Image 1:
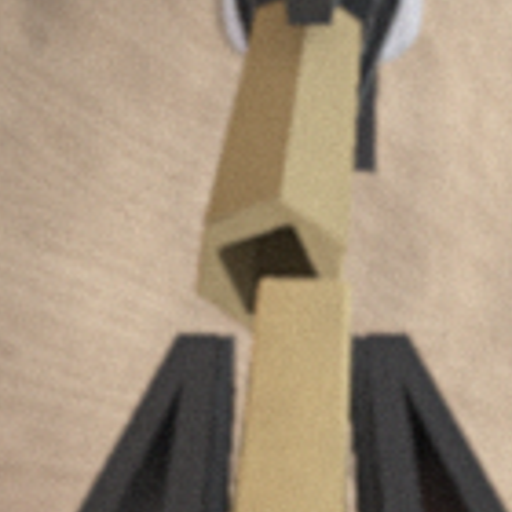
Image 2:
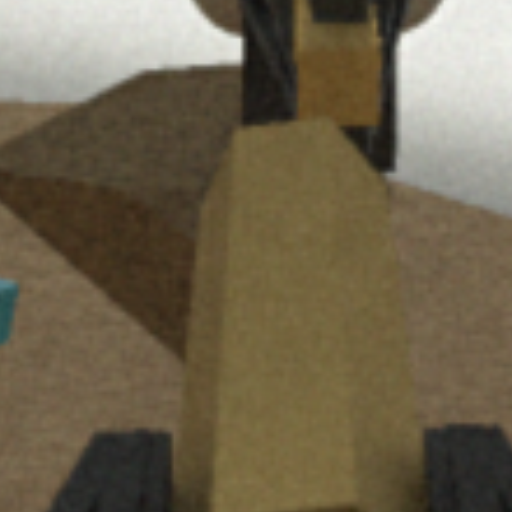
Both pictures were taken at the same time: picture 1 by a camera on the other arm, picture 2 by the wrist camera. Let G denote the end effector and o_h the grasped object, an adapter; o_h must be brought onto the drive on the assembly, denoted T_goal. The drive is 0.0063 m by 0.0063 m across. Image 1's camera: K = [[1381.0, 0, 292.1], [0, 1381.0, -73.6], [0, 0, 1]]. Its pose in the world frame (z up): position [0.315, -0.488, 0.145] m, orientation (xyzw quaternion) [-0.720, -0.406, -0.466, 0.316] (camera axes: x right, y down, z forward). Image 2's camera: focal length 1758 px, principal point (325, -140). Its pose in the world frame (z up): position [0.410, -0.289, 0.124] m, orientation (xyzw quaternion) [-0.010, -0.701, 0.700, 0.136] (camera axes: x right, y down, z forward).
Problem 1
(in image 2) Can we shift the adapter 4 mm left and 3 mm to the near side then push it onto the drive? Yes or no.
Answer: No. That move goes the wrong way. Roll the adapter 22.9° counterclockwise, as seen from its tail end. Shift the adapter 4 mm right and 3 mm to the near side. Then guide it straight on.
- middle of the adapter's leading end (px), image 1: (270, 270)
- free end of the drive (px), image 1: (304, 319)
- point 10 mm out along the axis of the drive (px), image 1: (310, 243)
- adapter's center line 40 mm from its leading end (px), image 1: (302, 62)
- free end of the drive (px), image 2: (338, 87)
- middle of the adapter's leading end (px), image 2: (293, 195)
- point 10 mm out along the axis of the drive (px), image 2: (343, 143)
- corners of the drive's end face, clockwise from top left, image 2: (297, 49), (380, 48), (380, 125), (297, 126)
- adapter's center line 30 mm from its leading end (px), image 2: (297, 437)
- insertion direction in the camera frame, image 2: [-0.02, -0.27, 0.96]
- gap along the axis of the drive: 12 mm
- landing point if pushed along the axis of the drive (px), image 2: (292, 126)
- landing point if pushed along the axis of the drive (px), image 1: (259, 361)
